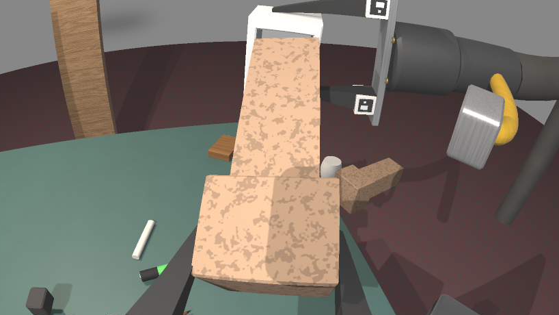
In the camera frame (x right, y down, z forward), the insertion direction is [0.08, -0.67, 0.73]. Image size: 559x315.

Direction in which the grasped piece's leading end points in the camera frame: [0.07, -0.91, 0.42]
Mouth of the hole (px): (281, 58)
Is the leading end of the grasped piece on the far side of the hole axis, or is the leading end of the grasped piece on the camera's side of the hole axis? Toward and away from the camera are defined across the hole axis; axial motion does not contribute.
Camera's side
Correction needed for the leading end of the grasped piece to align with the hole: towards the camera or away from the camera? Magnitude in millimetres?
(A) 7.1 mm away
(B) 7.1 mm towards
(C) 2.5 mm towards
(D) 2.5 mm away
A
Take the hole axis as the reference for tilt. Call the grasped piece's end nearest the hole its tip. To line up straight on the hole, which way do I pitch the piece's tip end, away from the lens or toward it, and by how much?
Away from the lens, 22°
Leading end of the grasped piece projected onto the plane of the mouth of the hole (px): (290, 50)
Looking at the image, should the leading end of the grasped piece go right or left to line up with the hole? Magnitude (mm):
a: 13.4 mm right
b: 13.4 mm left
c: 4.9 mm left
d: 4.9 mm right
c
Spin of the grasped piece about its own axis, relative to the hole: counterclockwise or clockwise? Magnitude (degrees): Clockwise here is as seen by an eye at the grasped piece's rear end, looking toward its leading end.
10° counterclockwise
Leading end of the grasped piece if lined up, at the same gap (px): (279, 68)
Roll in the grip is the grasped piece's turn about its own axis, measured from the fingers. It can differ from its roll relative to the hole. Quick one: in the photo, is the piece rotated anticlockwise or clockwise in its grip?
It's rotated anticlockwise in its grip.
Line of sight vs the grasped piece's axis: 42°
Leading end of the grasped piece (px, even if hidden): (289, 59)
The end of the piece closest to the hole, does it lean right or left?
It leans left.
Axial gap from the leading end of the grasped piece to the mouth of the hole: 19.4 mm
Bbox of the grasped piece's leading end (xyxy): [257, 37, 317, 79]
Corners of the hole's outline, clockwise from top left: (256, 29), (313, 36), (305, 86), (252, 79)
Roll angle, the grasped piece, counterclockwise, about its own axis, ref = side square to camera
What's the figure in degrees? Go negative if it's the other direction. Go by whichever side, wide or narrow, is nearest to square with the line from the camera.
7
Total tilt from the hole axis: 23°
